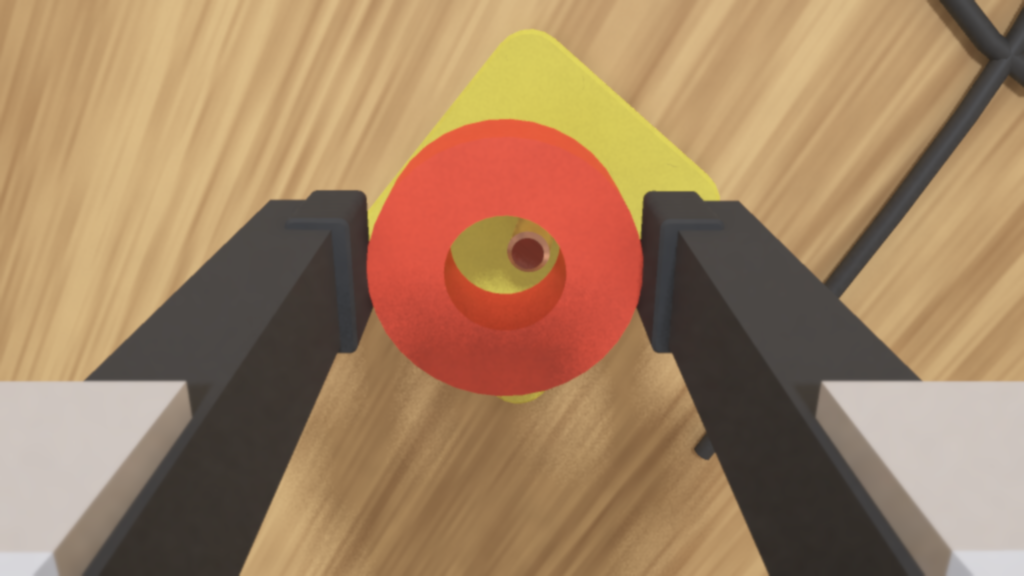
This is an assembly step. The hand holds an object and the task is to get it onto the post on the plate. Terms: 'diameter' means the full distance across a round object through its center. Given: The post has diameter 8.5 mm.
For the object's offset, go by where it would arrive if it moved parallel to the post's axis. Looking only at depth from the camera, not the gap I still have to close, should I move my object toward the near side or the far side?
Toward the far side.
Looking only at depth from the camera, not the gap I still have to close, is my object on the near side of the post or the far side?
It's on the near side.
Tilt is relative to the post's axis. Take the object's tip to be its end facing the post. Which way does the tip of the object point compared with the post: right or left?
Left
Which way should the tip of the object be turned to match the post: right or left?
Right
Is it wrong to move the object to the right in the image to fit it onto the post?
No
